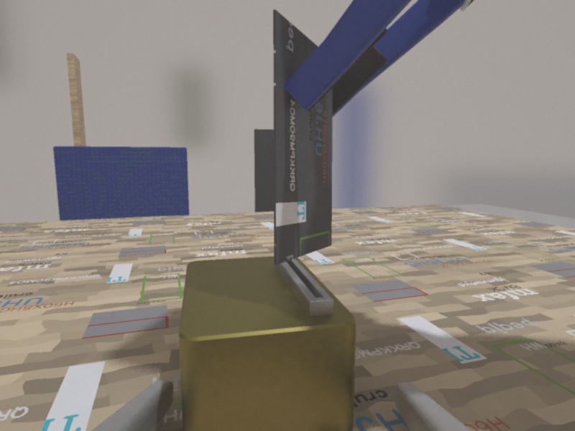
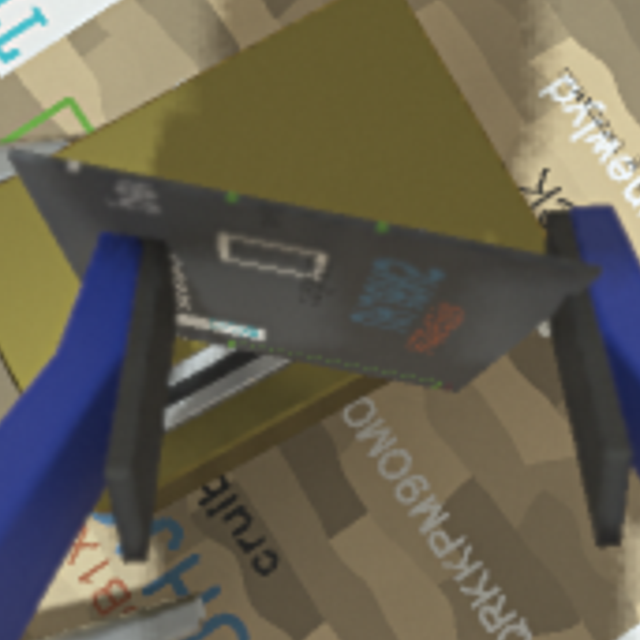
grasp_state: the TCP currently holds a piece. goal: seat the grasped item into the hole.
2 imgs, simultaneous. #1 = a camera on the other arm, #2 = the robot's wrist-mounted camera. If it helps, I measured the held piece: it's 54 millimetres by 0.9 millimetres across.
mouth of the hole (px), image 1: (298, 273)
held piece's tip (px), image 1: (307, 253)
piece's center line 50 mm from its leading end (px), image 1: (307, 130)
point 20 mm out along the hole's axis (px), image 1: (299, 224)
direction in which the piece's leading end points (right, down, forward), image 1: [0.00, 1.00, 0.06]
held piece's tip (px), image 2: (280, 355)
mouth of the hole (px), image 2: (266, 343)
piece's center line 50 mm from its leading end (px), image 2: (291, 289)
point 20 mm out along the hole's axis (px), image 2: (255, 325)
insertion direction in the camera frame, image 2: [0.05, 0.15, 0.99]
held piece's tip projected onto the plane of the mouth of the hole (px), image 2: (283, 360)
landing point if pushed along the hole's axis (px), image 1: (307, 271)

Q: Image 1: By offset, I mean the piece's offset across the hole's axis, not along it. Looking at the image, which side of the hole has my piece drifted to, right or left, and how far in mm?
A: Right, 3.3 mm

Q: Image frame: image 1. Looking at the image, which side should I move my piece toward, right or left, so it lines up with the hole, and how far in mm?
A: Left, 3.3 mm

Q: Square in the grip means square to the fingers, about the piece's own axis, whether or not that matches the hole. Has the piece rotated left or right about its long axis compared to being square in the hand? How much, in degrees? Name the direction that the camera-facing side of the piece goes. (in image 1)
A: left, 13 degrees

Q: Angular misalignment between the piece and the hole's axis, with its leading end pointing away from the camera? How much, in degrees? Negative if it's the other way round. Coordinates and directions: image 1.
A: -5

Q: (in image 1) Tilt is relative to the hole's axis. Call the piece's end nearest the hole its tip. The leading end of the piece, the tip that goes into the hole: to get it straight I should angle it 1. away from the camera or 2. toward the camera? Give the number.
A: 1

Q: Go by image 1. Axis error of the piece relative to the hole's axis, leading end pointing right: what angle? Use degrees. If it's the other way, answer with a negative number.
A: 0

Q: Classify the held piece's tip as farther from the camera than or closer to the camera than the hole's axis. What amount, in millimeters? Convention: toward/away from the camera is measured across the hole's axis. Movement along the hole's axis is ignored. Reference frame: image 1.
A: farther, 2.0 mm

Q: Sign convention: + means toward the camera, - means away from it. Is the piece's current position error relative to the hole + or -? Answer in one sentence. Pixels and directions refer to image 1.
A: The error is -.

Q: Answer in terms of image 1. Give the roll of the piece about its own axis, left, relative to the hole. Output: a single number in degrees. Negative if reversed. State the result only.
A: 40

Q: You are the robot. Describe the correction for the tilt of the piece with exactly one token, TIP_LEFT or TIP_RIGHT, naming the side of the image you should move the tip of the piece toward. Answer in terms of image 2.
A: TIP_RIGHT

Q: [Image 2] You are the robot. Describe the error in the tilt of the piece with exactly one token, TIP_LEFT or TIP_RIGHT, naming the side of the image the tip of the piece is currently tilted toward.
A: TIP_LEFT
